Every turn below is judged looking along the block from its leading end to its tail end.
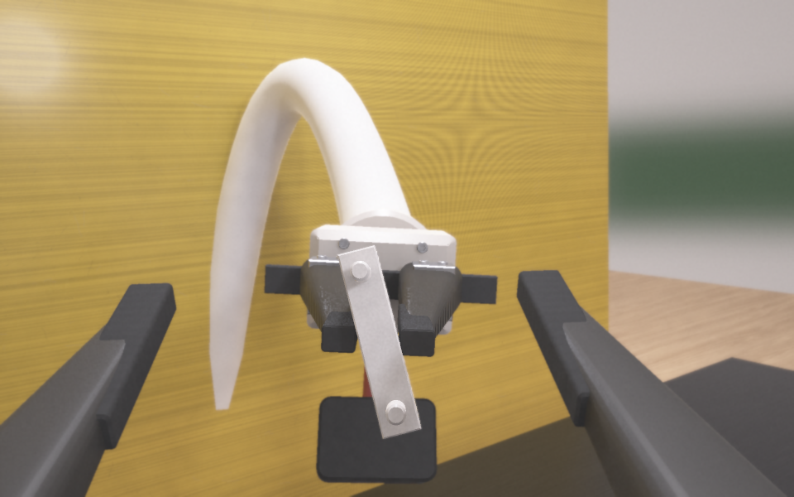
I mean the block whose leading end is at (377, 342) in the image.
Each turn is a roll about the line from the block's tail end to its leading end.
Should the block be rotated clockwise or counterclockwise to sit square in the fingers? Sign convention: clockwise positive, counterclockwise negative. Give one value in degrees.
17
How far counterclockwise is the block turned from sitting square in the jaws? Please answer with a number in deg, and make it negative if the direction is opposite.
17
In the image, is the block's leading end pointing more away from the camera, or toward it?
toward
